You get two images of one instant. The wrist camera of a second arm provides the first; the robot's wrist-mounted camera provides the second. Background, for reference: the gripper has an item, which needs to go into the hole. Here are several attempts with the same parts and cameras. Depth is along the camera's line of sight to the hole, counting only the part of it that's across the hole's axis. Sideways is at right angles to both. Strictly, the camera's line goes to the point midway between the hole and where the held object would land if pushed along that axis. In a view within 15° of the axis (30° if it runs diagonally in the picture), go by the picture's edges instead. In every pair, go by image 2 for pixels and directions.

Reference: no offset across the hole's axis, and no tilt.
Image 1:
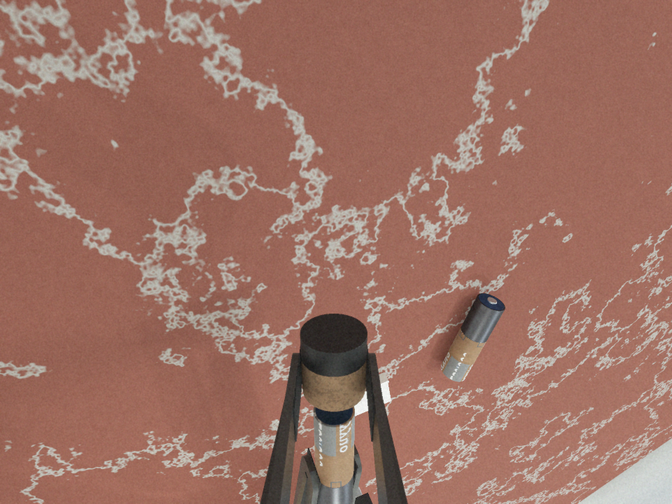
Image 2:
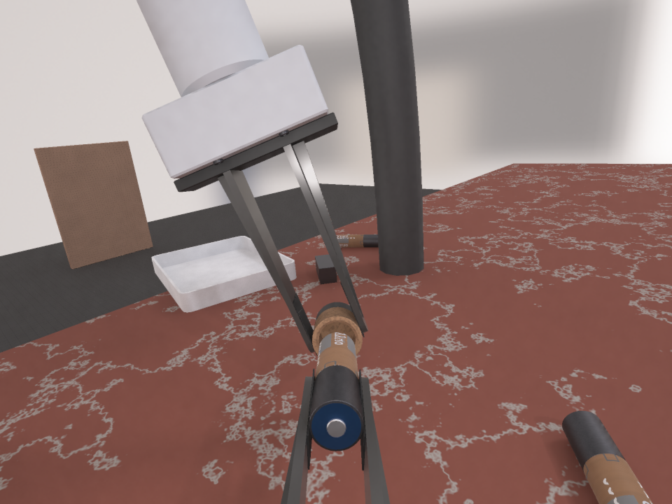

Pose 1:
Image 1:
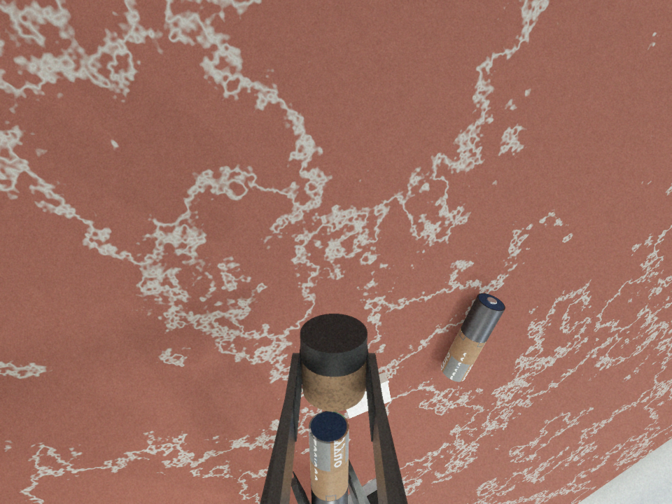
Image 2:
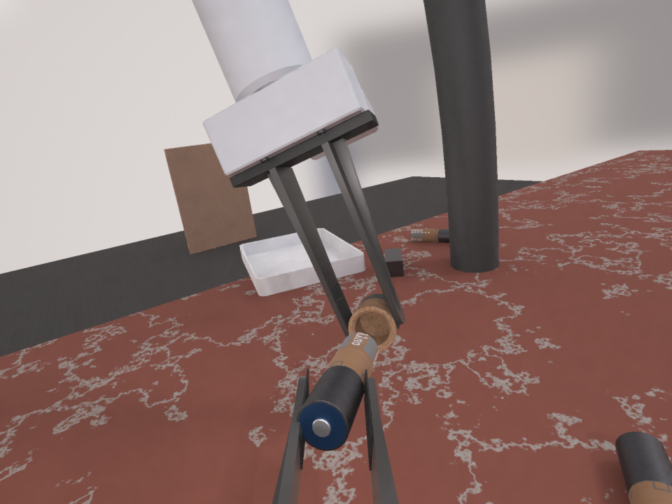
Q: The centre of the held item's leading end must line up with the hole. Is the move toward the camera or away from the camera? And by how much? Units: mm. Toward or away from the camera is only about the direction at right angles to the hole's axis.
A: 2.6 mm toward
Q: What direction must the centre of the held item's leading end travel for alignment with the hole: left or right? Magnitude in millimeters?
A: 0.9 mm right
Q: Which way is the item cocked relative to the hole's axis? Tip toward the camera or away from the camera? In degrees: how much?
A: 0°
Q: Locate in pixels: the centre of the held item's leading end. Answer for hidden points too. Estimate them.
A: [360, 349]
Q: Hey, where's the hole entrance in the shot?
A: [371, 330]
